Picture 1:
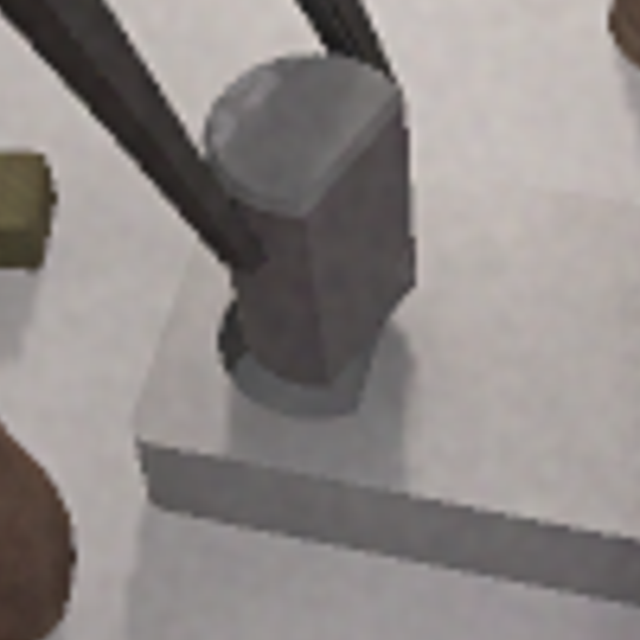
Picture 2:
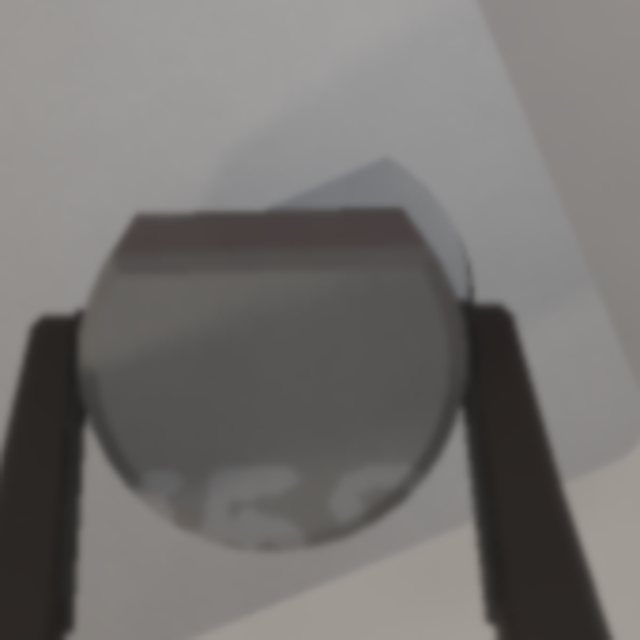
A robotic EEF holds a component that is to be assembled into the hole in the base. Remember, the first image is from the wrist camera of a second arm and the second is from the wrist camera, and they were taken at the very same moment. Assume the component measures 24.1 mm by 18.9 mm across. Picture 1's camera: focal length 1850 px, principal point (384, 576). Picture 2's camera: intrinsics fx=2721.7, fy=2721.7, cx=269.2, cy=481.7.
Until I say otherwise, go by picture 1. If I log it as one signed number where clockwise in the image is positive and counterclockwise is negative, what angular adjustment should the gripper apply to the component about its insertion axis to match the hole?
-22.0°
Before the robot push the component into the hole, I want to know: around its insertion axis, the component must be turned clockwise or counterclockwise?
Counterclockwise
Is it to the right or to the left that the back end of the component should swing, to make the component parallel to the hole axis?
right
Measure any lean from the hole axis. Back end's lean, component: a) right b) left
b
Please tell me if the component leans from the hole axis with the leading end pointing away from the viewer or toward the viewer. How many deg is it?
away, 1.0°
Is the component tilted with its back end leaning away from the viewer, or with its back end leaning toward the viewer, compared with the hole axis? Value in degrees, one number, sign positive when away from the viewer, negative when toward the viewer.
-1.0
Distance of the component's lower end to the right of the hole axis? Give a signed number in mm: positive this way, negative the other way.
2.0
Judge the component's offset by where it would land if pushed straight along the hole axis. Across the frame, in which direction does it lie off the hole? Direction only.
right
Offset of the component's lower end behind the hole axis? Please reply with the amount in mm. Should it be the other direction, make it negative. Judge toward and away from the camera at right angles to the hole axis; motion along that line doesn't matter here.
1.2
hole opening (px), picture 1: (317, 336)
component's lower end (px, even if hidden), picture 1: (331, 316)
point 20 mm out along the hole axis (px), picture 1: (310, 239)
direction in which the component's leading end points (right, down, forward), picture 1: [0.05, 0.46, 0.88]
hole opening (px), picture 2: (301, 307)
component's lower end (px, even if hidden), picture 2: (271, 300)
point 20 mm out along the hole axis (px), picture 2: (293, 333)
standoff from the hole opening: 2.7 mm
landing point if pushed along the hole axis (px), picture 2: (272, 297)
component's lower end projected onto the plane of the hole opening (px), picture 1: (332, 328)
